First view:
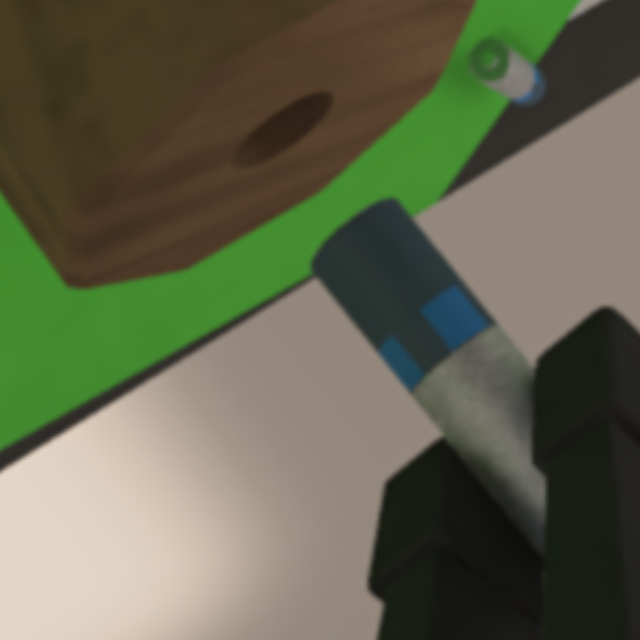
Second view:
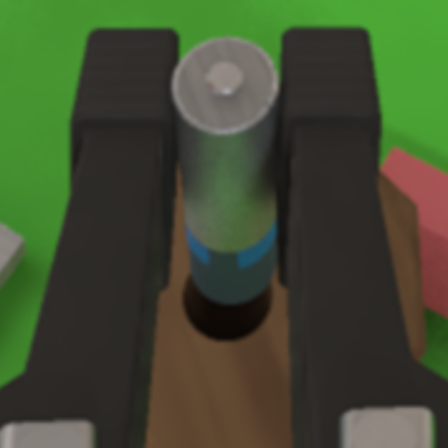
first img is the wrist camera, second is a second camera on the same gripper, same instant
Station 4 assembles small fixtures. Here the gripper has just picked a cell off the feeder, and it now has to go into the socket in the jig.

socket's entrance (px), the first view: [283, 130]
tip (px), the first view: [351, 232]
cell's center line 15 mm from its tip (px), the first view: [452, 356]
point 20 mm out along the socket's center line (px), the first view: [407, 305]
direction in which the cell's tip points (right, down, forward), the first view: [-0.63, -0.78, 0.02]
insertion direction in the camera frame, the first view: [-0.58, -0.82, 0.00]
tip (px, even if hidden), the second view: [233, 261]
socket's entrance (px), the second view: [228, 295]
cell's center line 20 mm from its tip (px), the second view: [230, 188]
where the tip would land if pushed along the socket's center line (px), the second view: [229, 296]
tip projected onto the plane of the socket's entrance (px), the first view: [280, 132]
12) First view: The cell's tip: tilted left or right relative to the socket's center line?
left
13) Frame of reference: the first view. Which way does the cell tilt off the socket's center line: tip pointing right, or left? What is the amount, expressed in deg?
3.5° left
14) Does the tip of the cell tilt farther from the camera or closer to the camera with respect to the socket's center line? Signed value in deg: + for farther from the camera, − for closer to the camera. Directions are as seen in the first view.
+1.1
